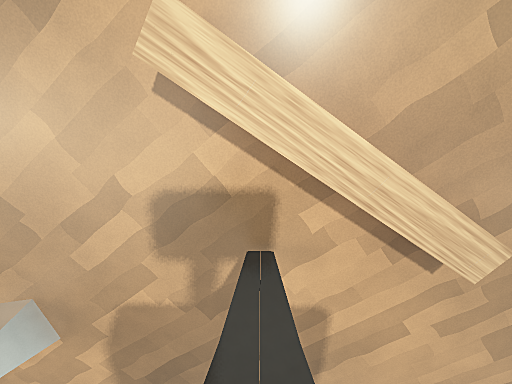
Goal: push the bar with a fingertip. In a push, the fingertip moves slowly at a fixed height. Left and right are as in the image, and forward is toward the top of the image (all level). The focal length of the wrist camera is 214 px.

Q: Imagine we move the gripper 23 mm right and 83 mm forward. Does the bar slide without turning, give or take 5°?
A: No

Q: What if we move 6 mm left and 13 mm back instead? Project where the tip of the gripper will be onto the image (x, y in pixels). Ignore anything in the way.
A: (248, 274)

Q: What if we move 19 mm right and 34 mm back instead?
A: (291, 303)
